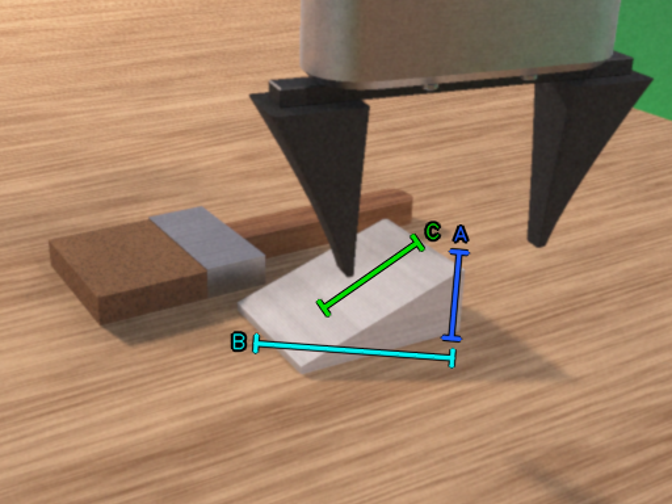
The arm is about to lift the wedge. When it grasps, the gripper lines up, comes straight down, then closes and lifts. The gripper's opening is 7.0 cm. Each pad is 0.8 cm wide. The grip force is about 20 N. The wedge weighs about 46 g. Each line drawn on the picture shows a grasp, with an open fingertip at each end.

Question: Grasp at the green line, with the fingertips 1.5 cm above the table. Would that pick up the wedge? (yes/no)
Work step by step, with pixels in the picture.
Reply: Open fingertips: [323, 308] and [417, 242]
Way in: clear.
The fingers overlap it by 1.1 cm from their tips.
They meet a corner or a slope.
That's too steep for friction to hold.
Answer: no
